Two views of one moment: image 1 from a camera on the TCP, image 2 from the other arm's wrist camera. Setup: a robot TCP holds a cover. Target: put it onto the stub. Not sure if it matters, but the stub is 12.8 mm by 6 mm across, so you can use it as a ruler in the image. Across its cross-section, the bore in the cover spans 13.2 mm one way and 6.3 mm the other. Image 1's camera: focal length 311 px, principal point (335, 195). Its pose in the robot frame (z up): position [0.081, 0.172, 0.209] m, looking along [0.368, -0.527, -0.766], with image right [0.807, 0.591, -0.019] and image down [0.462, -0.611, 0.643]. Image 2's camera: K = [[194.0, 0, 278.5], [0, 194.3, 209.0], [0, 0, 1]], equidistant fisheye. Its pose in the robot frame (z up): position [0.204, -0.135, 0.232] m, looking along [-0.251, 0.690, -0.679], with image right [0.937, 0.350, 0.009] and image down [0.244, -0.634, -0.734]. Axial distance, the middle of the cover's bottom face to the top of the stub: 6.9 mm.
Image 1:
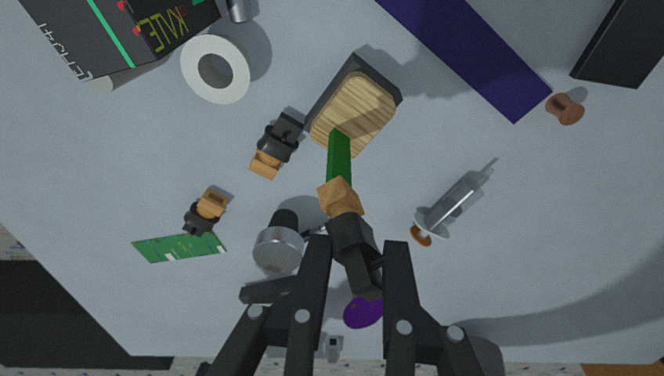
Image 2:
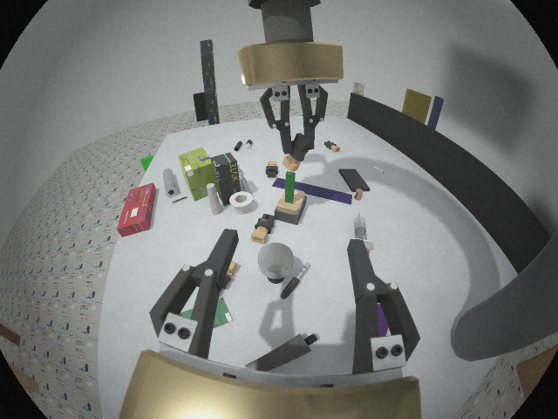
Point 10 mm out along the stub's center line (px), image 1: (338, 202)
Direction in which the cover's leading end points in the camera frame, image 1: [-0.24, -0.76, 0.60]
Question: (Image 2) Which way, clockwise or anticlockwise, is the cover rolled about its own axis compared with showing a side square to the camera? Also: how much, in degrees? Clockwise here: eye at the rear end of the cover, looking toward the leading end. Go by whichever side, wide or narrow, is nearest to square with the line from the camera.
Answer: Hard to tell from this view: probably between 48 degrees clockwise and 16 degrees clockwise. A closer look or another angle would help.
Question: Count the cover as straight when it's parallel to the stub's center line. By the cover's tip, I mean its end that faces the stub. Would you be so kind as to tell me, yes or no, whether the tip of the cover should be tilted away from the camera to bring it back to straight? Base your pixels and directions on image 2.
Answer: No
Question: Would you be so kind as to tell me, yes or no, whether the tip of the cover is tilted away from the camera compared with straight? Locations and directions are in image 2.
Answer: Yes
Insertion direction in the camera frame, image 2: [-0.01, 0.73, 0.68]
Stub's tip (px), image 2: (290, 172)
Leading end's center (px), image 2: (289, 166)
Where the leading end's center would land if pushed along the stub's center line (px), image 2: (289, 170)
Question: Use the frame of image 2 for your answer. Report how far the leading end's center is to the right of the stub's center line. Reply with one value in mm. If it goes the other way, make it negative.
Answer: -1.7
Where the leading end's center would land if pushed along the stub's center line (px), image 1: (337, 182)
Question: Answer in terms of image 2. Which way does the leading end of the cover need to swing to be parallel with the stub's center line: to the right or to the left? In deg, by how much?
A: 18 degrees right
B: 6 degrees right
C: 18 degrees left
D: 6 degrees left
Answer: A
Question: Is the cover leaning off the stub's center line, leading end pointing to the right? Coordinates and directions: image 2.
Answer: No
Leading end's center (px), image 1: (337, 191)
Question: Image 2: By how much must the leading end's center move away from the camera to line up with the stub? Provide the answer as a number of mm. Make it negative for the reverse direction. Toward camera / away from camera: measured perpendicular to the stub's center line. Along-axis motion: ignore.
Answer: -3.5
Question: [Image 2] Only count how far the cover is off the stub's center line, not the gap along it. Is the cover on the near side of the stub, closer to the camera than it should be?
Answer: No
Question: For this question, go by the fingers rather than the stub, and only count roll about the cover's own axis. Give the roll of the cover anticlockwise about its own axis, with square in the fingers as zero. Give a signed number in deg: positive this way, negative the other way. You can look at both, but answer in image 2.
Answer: 27
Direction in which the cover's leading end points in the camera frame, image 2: [-0.31, 0.61, 0.73]
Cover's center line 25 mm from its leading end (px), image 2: (296, 153)
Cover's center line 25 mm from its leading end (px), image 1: (351, 235)
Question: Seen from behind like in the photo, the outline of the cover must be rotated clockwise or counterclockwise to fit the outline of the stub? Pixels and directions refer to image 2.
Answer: counterclockwise
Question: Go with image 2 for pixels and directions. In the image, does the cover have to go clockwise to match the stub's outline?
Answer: No.
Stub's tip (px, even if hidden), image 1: (338, 189)
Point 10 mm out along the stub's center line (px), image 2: (290, 166)
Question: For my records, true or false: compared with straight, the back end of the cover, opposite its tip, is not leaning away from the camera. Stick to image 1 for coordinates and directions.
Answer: False
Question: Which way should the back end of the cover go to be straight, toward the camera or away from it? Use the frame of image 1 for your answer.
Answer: Toward the camera, by 12°.
